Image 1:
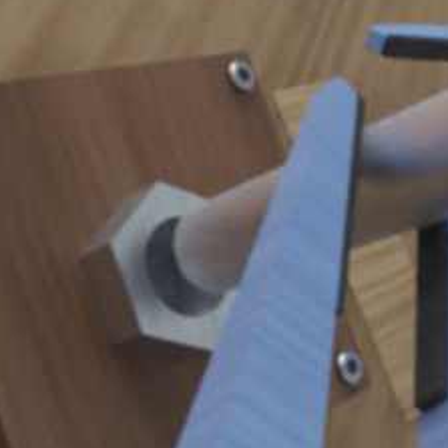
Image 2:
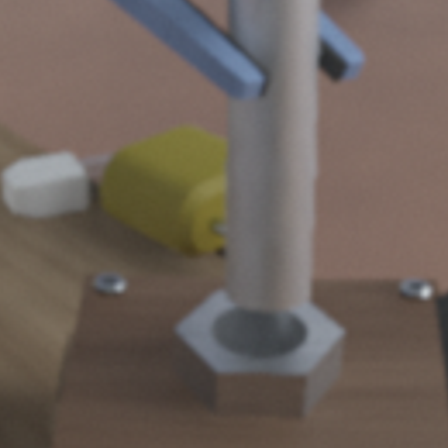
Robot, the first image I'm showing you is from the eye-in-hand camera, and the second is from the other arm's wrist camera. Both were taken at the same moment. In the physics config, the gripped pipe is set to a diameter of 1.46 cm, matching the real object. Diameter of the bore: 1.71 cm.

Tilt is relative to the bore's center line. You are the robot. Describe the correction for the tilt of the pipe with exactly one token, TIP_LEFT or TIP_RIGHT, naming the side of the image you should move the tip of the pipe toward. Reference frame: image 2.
TIP_LEFT

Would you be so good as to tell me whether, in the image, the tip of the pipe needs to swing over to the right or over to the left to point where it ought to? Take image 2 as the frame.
It needs to swing 1.6° over to the left.

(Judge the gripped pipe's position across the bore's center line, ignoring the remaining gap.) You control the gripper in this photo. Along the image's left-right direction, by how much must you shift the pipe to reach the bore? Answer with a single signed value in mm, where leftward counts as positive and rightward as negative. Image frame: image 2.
+1.1 mm

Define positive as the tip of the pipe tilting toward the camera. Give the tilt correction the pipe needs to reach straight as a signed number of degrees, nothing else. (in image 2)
-7.4

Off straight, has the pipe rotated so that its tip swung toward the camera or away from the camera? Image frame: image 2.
Toward the camera

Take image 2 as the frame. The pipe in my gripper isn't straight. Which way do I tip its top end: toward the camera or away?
Toward the camera.
